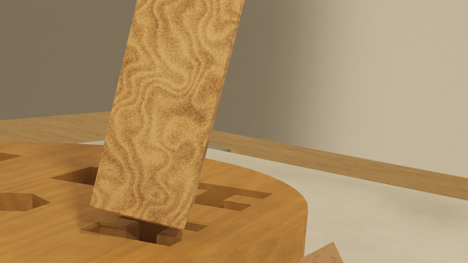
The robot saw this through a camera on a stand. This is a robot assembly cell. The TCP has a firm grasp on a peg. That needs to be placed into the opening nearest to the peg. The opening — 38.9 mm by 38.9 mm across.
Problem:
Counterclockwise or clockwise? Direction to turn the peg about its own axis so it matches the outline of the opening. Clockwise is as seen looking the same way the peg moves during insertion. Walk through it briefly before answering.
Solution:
Across its leading end, its midline runs from (100, 197) to (186, 219)
Matched to the opening, that would run from (106, 195) to (182, 222)
So it's rolled about 20° counterclockwise
Answer: Clockwise
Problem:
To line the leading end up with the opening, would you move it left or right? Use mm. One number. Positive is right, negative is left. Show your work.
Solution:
Leading end at (143, 208), opening at (148, 226)
Gap along the axis ≈ 8.8 mm
Pushed straight in, it lands at (142, 229)
Its miss has a component of 5.6 px left
Scale that way ≈ 2.43 px/mm
Offset = 5.6 / 2.43 = 2.3 mm
Answer: 2.3
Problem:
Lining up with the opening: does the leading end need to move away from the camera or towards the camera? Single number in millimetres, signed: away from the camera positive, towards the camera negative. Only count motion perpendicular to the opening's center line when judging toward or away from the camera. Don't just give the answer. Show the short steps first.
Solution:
Leading end at (143, 208), opening at (148, 226)
Gap along the axis ≈ 8.8 mm
Pushed straight in, it lands at (142, 229)
Its miss has a component of 2.9 px towards the camera
Scale that way ≈ 0.65 px/mm
Offset = 2.9 / 0.65 = 4.5 mm
Answer: 4.5
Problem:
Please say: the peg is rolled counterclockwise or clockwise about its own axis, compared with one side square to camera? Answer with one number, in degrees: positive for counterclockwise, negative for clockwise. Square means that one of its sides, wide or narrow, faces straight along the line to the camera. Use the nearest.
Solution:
-5
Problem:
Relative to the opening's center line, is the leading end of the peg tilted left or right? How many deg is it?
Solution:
10° left
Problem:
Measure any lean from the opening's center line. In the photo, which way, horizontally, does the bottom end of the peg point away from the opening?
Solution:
Left
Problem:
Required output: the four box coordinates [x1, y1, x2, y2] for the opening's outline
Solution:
[88, 210, 205, 245]
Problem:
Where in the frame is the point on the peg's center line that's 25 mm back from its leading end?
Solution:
(157, 150)
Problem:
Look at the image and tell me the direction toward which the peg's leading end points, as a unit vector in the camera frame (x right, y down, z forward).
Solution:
[-0.25, 0.95, 0.16]
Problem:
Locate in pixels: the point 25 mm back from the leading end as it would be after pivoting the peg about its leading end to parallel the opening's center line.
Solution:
(146, 149)
